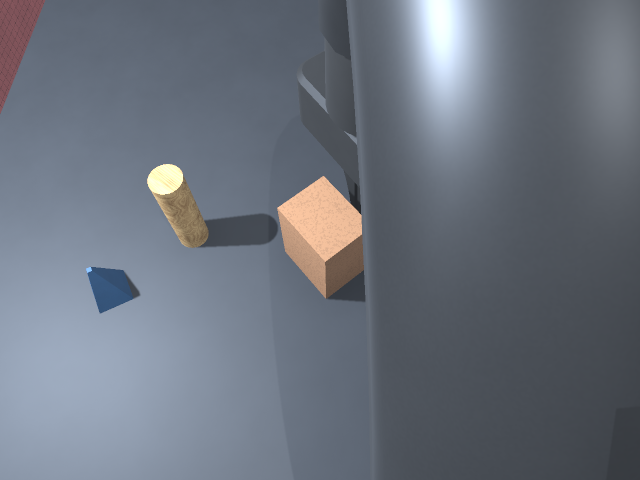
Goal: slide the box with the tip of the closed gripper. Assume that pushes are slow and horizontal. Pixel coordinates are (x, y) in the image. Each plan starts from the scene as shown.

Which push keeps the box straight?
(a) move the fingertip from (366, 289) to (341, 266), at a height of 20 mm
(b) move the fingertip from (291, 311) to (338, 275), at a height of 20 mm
(a)
